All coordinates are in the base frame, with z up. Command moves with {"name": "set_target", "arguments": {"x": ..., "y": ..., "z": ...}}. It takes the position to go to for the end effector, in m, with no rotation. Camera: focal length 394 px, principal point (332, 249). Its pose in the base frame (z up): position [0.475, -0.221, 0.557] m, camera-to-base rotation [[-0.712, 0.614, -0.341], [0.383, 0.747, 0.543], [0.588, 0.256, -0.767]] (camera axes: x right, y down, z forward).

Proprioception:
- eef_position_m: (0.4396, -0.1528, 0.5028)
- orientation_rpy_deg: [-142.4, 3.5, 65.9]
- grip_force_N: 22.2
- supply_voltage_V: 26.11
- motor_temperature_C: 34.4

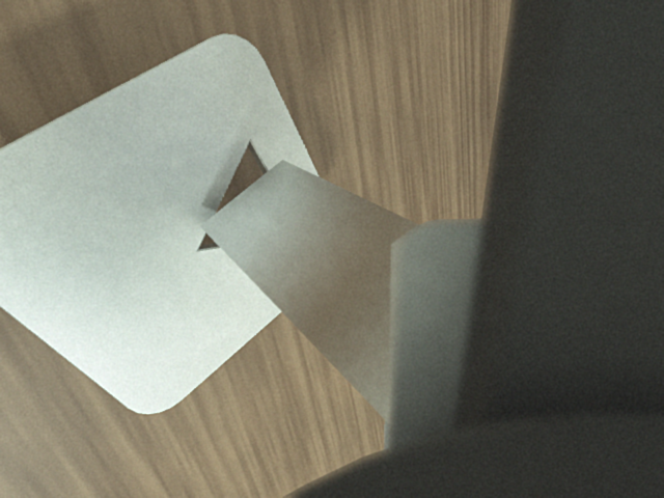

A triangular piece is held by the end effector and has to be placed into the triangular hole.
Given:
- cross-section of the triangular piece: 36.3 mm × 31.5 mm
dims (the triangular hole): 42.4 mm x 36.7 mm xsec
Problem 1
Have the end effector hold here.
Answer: {"name": "set_target", "arguments": {"x": 0.4396, "y": -0.1528, "z": 0.5028}}
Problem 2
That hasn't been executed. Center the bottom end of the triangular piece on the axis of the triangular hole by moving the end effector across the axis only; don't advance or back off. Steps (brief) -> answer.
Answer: Now at (0.4396, -0.1528, 0.5028)
Move by (-0.0010, 0.0006, 0.0000)
x: 0.4396 - 0.0010 = 0.4386
y: -0.1528 + 0.0006 = -0.1522
z: 0.5028 + 0.0000 = 0.5028
Final answer: {"name": "set_target", "arguments": {"x": 0.4386, "y": -0.1522, "z": 0.5028}}
